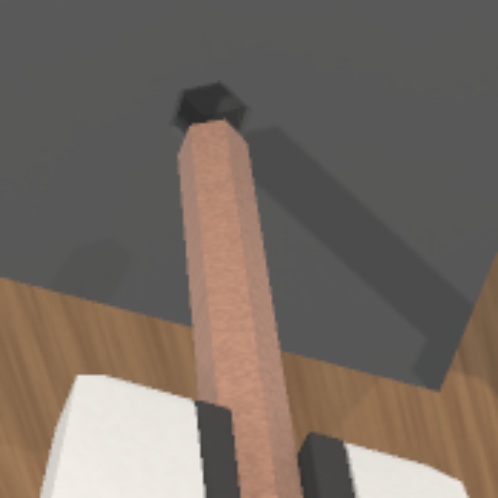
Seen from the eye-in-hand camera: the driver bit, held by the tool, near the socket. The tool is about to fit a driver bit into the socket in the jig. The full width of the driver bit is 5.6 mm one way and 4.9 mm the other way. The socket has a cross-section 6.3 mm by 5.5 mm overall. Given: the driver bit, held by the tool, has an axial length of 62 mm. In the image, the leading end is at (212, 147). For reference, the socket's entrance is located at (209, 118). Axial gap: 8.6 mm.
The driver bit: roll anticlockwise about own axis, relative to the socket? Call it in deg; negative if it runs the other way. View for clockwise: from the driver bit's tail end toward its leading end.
-5
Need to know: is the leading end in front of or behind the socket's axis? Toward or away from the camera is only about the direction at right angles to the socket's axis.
in front
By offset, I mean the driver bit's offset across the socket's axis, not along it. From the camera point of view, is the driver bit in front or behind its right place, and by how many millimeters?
In front, 2 mm
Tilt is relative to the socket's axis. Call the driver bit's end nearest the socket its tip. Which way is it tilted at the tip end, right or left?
left
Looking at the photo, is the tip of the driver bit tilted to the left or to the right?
To the left.
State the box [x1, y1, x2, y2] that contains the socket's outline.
[175, 87, 244, 149]
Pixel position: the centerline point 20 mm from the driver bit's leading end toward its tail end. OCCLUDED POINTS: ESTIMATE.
(228, 276)
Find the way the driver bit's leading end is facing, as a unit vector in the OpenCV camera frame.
[0.00, -0.49, 0.87]
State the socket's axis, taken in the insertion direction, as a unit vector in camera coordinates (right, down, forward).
[0.10, -0.48, 0.87]
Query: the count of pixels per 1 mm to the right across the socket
11.8
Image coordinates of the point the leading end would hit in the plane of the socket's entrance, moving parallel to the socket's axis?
(216, 101)
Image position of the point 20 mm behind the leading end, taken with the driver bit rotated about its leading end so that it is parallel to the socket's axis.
(200, 273)
